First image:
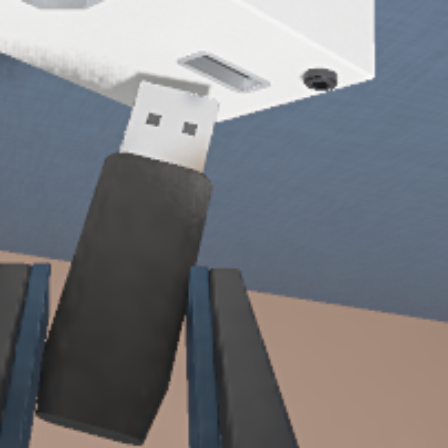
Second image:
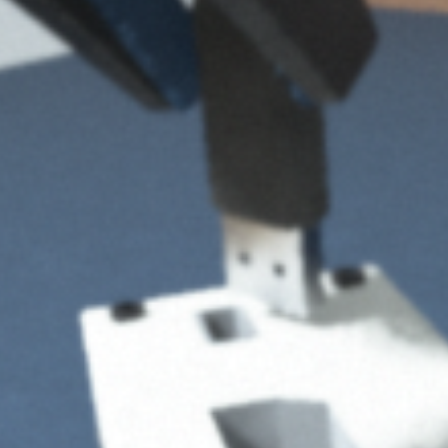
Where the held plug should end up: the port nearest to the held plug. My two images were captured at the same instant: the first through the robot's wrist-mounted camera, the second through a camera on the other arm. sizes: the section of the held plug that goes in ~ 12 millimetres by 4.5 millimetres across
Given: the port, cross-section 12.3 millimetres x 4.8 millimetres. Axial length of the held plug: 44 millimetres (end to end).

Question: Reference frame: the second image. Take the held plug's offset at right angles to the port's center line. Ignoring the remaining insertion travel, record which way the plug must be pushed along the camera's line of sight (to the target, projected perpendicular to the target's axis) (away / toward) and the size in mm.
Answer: Away, 2 mm
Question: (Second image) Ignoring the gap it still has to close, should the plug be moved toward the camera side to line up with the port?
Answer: No
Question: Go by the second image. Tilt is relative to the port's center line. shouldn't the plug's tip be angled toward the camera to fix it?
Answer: yes
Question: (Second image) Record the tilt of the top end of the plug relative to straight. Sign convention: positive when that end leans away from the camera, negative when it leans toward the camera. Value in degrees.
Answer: -10°
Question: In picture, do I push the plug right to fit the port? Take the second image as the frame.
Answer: No
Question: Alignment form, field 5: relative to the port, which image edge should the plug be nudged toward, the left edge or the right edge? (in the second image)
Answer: Left edge
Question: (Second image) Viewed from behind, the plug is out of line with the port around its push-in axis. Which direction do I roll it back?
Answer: Clockwise
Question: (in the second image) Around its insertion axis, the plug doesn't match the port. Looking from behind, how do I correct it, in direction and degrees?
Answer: Clockwise by 38°
